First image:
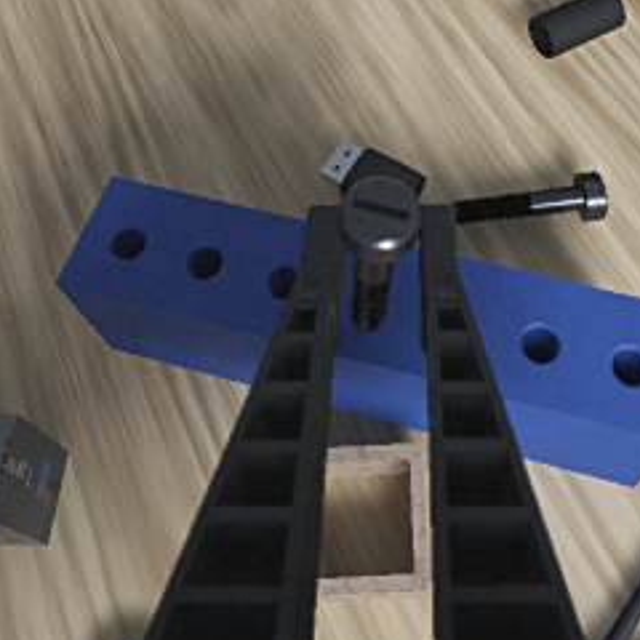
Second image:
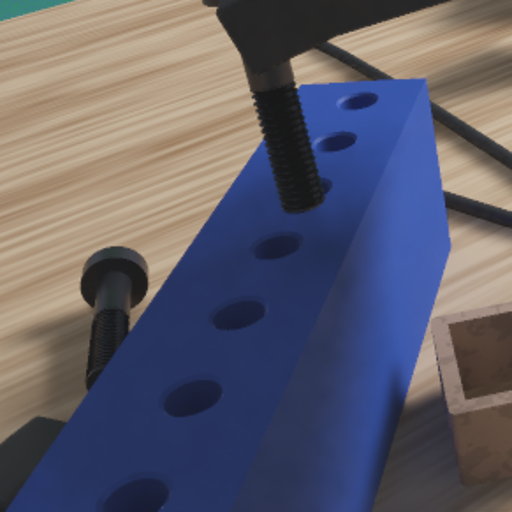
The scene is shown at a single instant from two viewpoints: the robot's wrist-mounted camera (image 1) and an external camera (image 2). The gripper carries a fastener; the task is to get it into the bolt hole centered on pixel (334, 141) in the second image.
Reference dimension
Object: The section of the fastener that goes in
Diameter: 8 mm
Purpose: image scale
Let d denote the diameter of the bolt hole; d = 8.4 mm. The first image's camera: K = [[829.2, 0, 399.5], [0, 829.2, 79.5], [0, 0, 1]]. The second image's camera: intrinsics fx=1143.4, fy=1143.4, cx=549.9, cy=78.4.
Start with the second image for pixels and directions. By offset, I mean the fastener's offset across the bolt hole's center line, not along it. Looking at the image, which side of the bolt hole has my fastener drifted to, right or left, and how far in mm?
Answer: Left, 8.0 mm
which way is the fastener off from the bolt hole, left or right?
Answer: left
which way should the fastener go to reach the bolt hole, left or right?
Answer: right
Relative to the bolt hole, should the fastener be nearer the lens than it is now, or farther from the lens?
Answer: Farther
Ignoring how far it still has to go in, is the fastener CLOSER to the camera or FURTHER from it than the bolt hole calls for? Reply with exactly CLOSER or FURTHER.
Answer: CLOSER
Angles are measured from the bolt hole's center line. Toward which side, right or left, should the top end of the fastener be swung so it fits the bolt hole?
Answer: right
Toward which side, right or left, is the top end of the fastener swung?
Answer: left
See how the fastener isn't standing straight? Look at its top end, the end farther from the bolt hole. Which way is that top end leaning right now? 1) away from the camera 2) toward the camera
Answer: 1
